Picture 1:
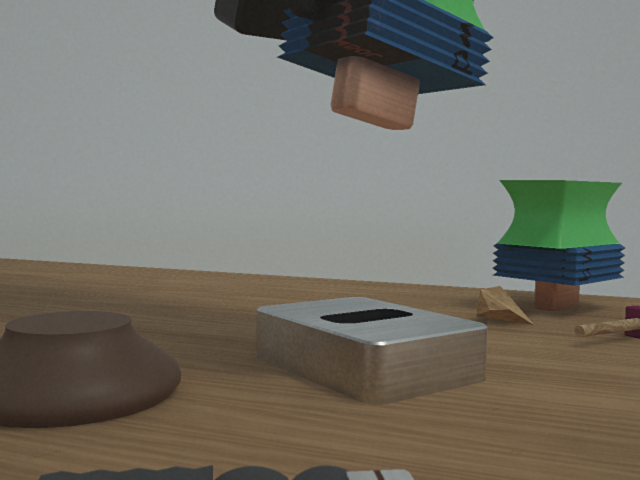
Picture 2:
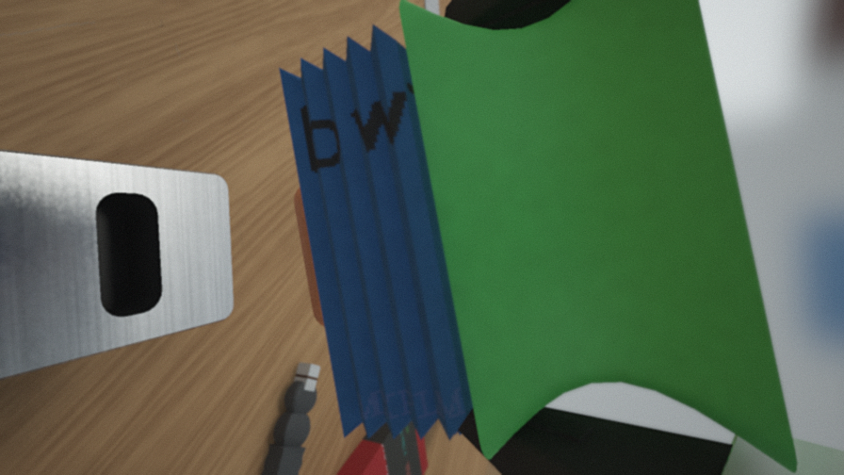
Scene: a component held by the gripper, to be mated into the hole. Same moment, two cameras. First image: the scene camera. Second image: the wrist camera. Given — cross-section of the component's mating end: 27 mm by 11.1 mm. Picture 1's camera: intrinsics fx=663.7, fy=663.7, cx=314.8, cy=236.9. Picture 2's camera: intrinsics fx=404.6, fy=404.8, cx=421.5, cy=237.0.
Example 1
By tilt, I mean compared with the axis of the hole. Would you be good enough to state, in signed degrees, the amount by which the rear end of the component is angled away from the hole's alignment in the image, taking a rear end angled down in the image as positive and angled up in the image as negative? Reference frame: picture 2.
-10°

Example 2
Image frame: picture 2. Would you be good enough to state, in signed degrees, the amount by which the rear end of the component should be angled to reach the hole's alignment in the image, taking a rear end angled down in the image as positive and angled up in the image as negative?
+10°

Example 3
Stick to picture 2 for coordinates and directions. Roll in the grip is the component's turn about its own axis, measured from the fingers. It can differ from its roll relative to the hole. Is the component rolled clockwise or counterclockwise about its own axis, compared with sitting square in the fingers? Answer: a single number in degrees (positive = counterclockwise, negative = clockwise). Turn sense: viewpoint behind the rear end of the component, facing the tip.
0

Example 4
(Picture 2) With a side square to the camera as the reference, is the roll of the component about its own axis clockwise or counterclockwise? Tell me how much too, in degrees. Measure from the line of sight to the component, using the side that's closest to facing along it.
clockwise, 3°
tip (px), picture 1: (371,119)
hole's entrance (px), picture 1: (367,315)
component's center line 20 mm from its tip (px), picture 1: (382,52)
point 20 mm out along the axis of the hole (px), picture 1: (368,249)
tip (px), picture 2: (322,255)
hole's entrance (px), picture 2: (131,254)
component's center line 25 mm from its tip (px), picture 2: (446,229)
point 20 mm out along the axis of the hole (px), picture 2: (185,254)
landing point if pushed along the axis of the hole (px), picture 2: (131,254)
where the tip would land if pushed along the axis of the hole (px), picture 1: (367,315)

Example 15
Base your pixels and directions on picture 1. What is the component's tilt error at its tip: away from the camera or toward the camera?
The tip is off by 6° toward the camera.

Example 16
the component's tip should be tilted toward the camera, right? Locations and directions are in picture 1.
no
